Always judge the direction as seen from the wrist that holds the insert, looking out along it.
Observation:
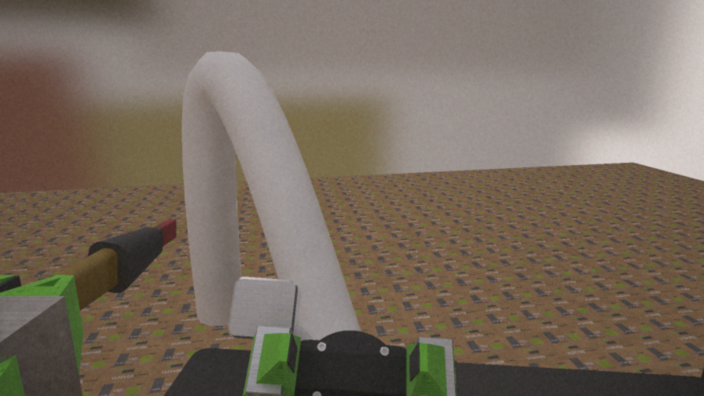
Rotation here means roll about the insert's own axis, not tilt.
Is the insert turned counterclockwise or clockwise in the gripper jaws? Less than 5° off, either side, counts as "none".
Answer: clockwise
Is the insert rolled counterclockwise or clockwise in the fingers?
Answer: clockwise
